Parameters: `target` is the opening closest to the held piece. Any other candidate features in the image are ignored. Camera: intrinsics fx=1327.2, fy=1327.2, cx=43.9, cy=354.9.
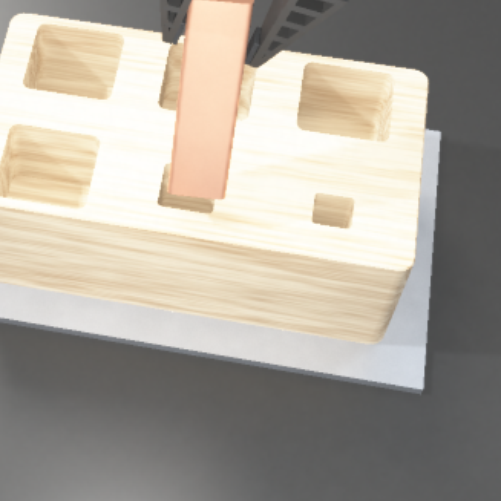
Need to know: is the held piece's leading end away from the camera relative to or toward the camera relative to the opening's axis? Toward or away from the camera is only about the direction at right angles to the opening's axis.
toward

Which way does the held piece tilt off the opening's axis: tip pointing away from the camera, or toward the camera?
toward

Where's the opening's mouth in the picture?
[188, 187]

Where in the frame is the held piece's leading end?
[197, 181]

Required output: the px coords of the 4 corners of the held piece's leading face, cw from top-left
[171, 163], [227, 169], [225, 200], [166, 193]

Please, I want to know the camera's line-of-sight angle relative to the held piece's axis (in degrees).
58

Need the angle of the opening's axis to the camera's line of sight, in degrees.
38

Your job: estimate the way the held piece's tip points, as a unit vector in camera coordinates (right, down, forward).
[-0.03, 0.76, 0.65]

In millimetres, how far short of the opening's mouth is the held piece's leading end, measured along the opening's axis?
17.9 mm

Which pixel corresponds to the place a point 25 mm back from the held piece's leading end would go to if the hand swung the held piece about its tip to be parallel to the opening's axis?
[202, 147]

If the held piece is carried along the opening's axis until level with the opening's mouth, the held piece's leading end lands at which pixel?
[194, 204]

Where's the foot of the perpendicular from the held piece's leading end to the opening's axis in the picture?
[191, 165]
